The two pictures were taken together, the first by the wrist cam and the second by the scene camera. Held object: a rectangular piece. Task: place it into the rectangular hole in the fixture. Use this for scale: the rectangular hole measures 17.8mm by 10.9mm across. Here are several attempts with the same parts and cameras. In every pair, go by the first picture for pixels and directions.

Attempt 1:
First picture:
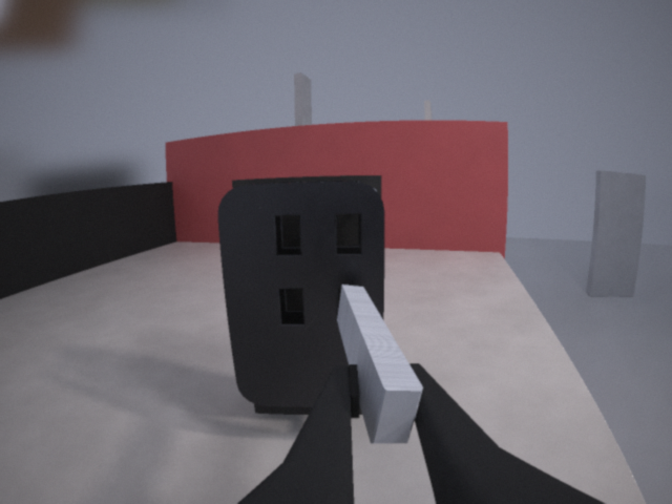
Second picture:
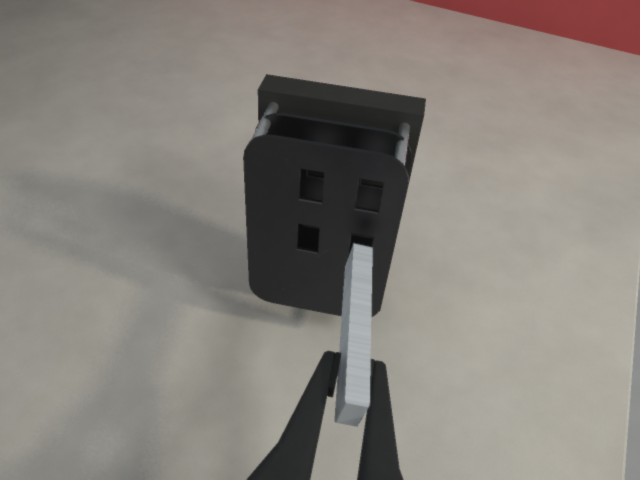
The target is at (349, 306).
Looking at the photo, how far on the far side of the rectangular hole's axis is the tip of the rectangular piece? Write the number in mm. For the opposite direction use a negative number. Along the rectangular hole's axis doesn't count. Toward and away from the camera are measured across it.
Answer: -6
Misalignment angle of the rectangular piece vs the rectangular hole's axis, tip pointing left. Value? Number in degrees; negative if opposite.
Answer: +6
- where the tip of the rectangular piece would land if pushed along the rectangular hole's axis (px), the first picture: (349, 294)

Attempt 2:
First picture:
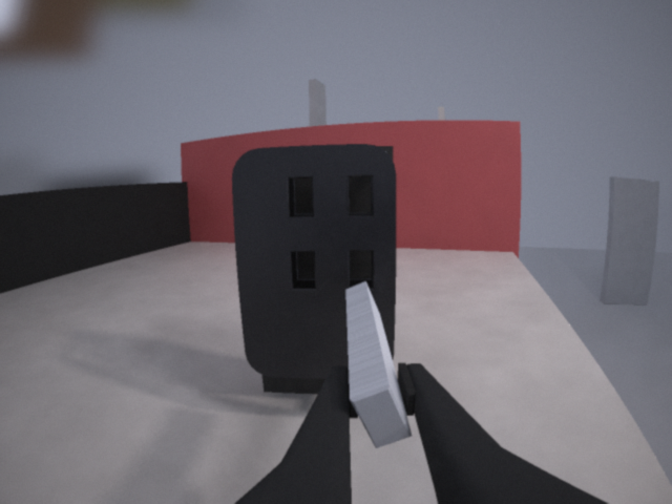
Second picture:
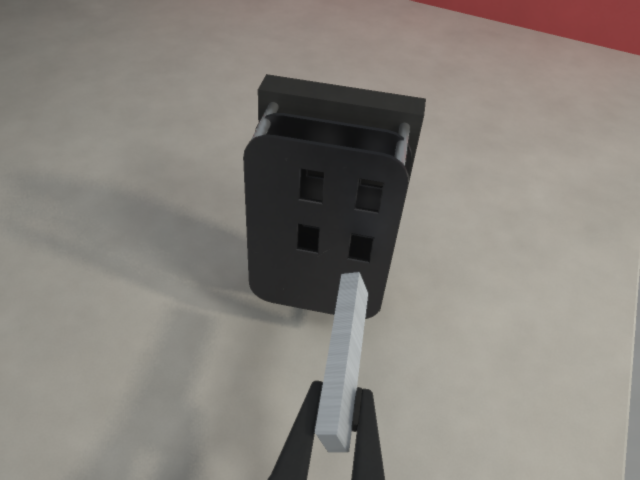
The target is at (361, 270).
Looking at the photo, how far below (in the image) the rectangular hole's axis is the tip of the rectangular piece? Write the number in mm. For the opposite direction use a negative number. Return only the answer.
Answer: +11
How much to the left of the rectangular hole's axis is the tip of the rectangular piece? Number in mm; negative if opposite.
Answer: -1
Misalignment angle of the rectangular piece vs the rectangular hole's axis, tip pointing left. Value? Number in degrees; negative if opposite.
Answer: +2
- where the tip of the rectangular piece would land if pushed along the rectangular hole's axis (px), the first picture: (362, 292)

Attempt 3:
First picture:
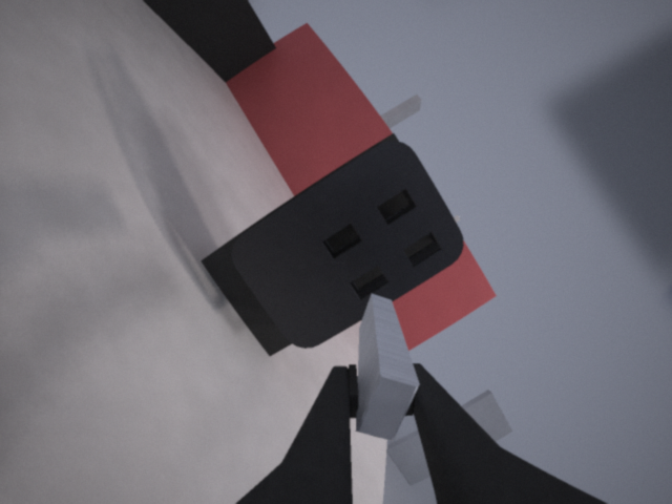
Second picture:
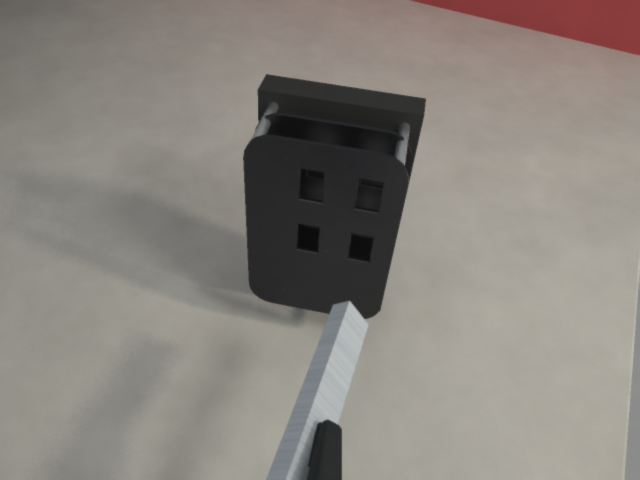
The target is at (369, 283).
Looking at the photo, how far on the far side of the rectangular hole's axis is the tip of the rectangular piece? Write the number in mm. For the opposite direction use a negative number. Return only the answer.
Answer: +2
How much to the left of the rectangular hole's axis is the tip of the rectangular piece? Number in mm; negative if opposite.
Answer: +1
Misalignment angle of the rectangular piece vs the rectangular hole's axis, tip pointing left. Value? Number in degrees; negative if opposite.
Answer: -2
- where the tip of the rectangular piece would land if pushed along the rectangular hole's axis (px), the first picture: (368, 286)

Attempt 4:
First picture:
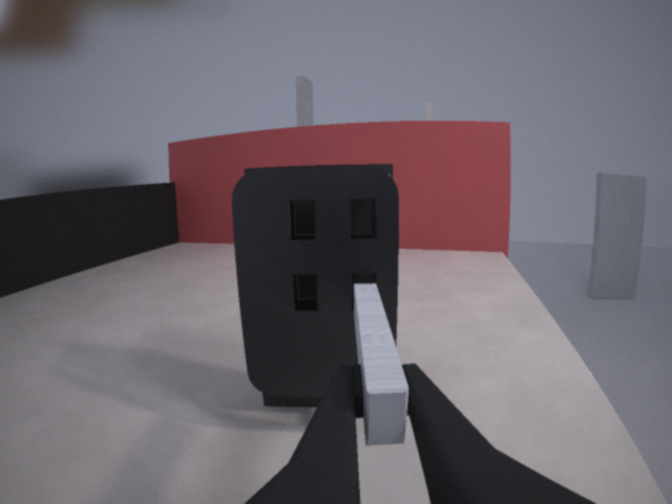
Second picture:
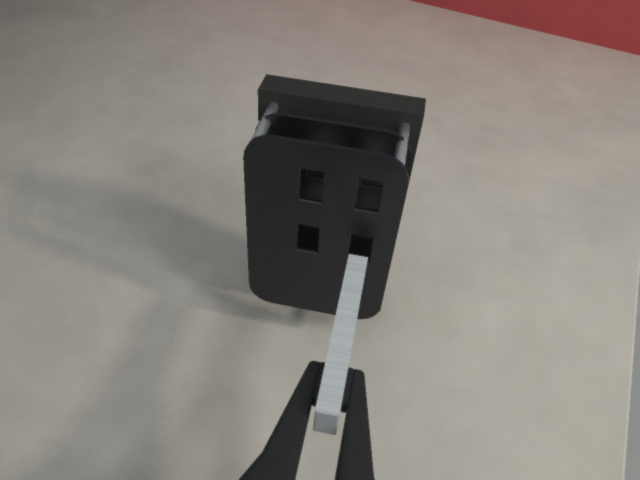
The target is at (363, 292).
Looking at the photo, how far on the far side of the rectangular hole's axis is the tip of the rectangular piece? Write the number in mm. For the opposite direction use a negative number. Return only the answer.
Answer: 0
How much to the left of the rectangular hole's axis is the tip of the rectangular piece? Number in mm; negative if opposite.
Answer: 0
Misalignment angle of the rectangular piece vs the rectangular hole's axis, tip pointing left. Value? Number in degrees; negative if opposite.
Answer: 0
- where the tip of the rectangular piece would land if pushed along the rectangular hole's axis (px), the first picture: (363, 292)
